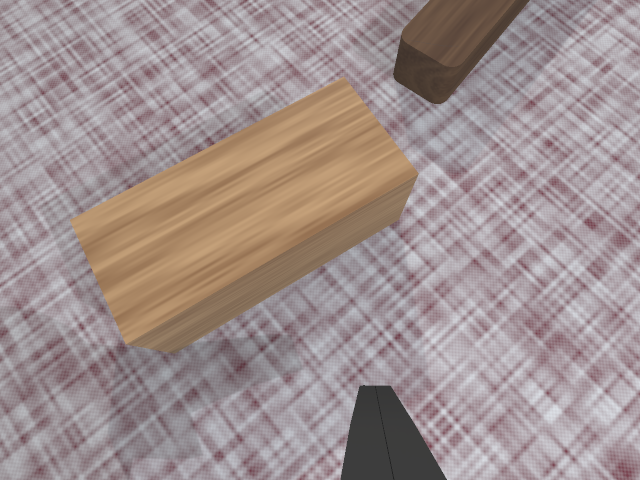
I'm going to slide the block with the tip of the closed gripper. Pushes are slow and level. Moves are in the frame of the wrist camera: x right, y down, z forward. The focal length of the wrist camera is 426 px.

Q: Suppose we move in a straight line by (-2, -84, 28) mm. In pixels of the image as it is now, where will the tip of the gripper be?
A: (356, 124)

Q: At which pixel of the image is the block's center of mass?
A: (256, 219)

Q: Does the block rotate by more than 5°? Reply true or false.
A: true
